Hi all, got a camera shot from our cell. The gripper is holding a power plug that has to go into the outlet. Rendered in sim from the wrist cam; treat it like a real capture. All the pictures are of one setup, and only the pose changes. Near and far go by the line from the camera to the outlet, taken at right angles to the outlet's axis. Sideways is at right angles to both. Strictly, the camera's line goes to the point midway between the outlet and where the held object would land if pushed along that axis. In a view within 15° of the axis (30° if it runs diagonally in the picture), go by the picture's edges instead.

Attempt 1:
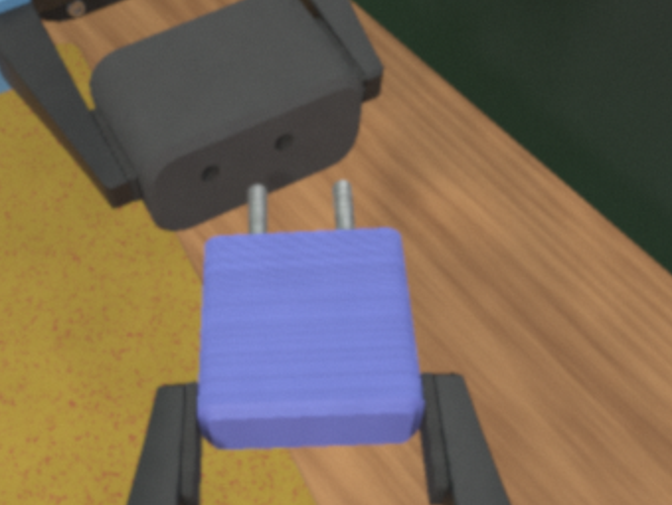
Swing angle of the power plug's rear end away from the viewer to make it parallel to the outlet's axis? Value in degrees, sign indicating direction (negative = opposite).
18
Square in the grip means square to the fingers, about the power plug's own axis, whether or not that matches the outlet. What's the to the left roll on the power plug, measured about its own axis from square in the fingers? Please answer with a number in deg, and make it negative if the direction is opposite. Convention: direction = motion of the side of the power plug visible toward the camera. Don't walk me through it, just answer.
0
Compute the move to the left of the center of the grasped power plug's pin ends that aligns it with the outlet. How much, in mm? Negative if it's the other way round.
6.0
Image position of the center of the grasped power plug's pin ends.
[299, 188]
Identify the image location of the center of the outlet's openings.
[247, 157]
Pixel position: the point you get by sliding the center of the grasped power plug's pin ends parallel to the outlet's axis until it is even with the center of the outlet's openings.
[272, 147]

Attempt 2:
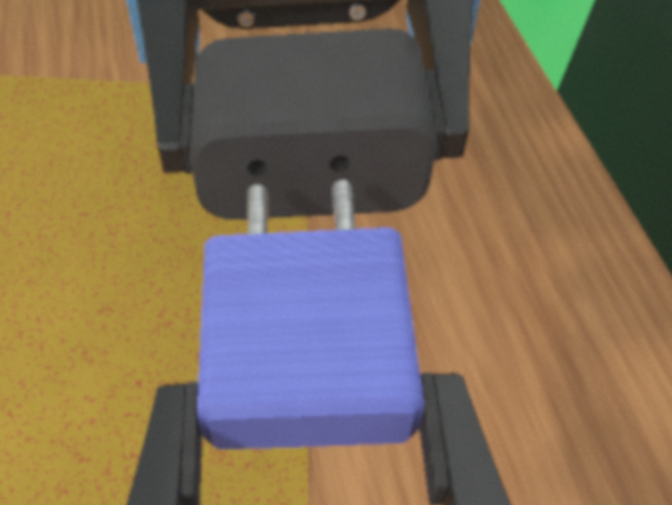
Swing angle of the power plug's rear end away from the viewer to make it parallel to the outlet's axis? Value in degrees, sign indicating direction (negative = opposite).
0
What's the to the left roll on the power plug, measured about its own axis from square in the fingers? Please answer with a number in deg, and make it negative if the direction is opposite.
0
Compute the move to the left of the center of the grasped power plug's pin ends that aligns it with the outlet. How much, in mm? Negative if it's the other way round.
0.0
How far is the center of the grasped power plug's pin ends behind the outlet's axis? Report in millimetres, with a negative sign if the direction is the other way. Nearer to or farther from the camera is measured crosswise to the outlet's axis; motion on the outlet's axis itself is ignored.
0.0
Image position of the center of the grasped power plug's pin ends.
[299, 188]
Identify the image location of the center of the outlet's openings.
[298, 166]
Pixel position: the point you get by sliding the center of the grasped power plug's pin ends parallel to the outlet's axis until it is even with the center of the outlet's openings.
[298, 166]

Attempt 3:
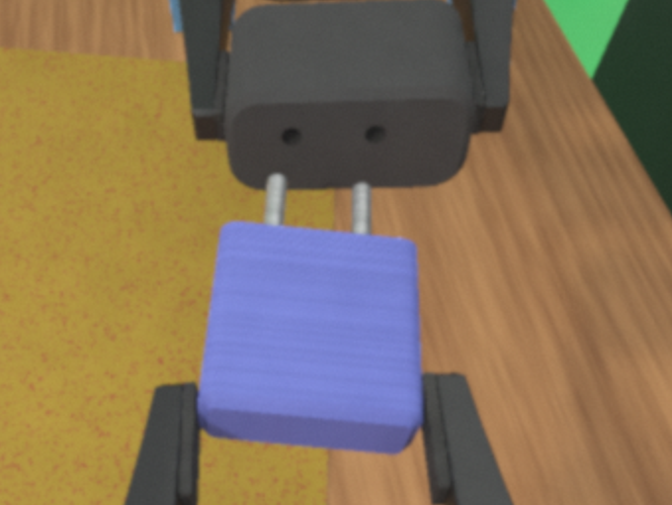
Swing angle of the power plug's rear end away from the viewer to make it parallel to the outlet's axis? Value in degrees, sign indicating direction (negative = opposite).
0
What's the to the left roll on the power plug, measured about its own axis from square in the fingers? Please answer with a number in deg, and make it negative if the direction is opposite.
-7
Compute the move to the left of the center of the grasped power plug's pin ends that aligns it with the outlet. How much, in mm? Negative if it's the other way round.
-3.3
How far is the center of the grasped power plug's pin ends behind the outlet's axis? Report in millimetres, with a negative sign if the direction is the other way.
3.5
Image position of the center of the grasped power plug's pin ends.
[319, 184]
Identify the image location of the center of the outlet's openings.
[333, 135]
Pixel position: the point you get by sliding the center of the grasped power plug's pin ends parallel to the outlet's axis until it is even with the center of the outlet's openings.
[319, 148]

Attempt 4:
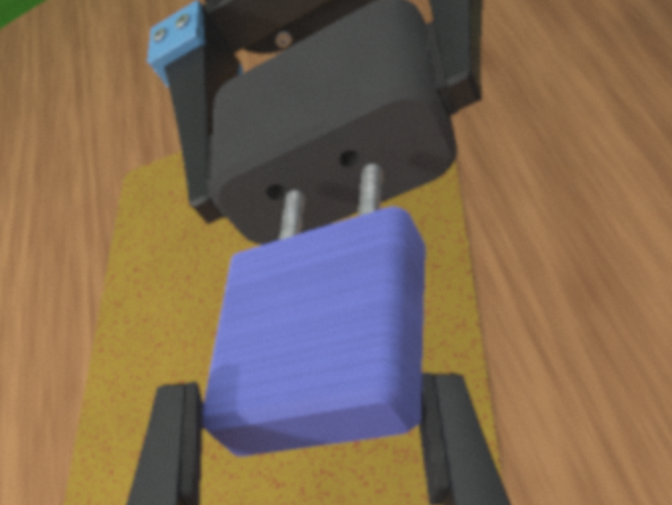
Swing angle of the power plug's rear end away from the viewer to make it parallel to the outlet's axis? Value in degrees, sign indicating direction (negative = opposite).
-1
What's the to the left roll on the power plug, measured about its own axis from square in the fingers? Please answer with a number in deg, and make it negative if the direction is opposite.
27
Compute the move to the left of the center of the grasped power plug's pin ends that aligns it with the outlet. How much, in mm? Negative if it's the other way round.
4.7
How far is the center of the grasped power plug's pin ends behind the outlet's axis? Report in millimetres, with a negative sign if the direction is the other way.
-2.7
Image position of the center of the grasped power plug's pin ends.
[333, 183]
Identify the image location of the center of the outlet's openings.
[311, 176]
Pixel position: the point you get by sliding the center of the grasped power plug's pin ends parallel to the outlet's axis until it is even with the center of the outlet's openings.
[331, 164]

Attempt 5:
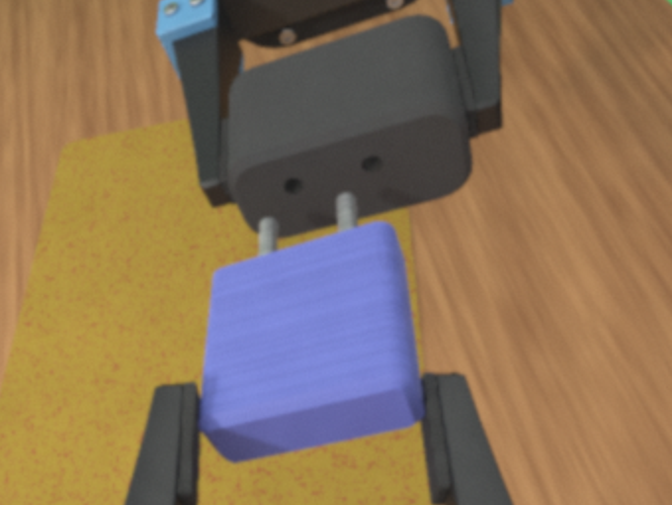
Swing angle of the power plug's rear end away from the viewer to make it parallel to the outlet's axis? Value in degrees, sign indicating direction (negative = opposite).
7
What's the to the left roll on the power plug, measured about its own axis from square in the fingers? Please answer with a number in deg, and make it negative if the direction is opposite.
19
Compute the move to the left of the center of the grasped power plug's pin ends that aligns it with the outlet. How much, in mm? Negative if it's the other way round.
-6.4
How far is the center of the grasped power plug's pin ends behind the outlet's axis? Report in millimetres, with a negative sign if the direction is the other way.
3.0
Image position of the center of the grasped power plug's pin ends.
[306, 211]
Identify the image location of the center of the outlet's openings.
[332, 175]
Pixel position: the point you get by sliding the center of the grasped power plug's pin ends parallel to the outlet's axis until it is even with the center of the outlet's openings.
[305, 187]

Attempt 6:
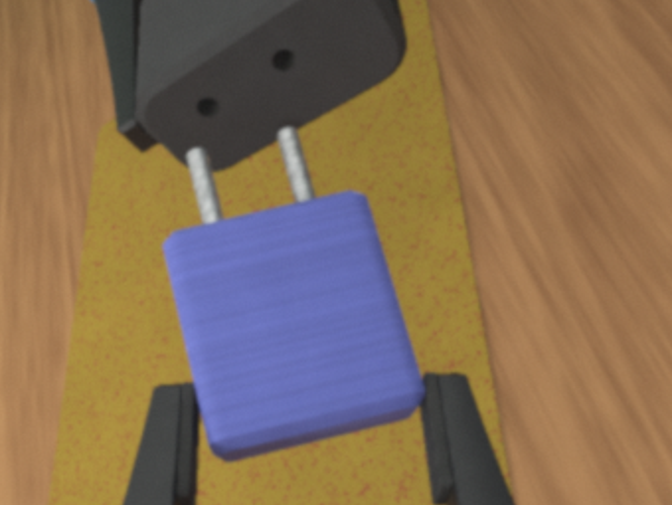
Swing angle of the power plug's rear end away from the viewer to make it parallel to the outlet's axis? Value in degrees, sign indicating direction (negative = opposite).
-14
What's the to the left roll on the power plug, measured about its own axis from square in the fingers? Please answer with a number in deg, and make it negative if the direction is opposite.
-2
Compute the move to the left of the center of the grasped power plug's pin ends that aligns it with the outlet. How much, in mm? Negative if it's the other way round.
-1.2
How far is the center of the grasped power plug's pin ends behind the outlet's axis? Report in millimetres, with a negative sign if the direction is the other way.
5.3
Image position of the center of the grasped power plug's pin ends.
[241, 142]
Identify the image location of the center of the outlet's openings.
[244, 84]
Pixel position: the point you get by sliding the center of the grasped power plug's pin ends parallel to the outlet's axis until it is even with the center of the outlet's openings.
[240, 106]

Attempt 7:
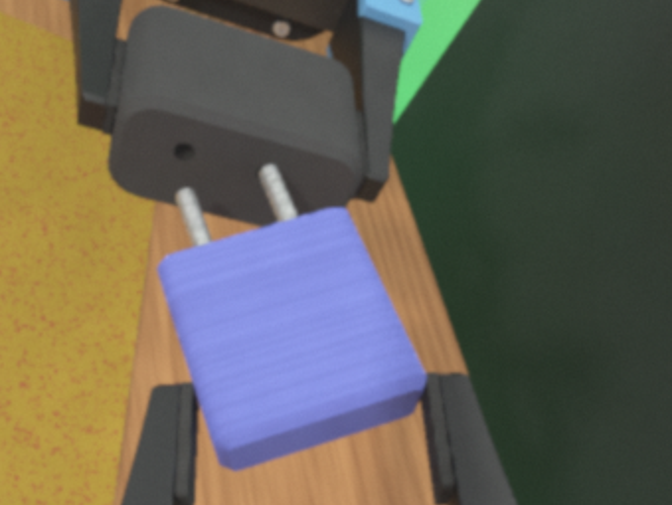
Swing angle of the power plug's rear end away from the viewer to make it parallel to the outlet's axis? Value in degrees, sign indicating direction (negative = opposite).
-3
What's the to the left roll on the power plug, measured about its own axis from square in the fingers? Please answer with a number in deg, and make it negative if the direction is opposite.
-1
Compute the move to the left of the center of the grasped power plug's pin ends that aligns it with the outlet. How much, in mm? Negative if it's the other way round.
0.2
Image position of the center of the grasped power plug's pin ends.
[226, 182]
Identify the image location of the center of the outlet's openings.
[225, 163]
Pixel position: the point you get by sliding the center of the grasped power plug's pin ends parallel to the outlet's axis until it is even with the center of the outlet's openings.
[226, 163]

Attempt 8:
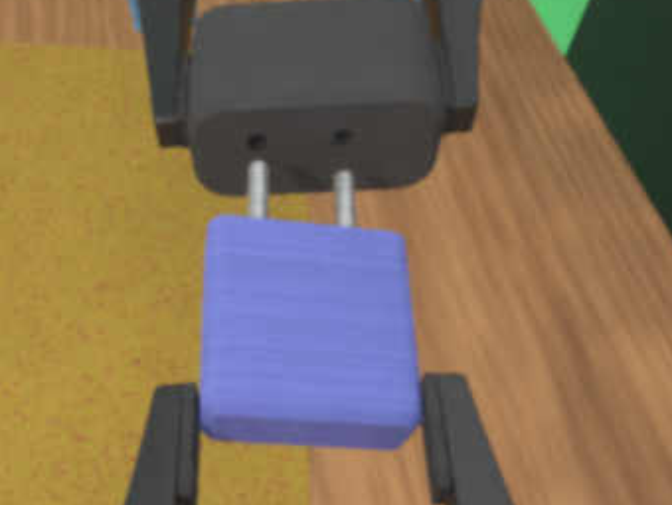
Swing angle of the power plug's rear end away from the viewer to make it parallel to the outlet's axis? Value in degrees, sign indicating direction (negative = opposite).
-3
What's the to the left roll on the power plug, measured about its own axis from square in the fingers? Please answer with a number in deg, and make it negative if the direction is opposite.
-12
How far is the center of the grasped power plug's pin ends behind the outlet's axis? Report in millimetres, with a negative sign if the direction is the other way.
2.2
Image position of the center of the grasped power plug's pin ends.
[301, 171]
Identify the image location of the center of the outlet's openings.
[300, 140]
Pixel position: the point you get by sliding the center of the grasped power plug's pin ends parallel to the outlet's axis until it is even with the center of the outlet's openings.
[300, 148]
